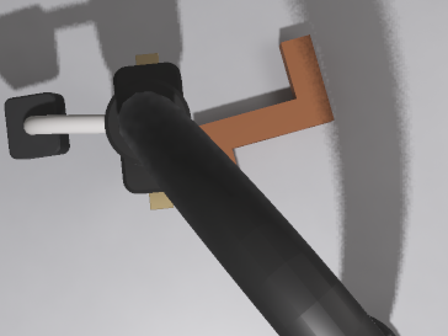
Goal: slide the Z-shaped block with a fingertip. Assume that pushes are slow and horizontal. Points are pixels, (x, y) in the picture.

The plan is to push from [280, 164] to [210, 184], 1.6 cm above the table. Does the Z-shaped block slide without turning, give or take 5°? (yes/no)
no
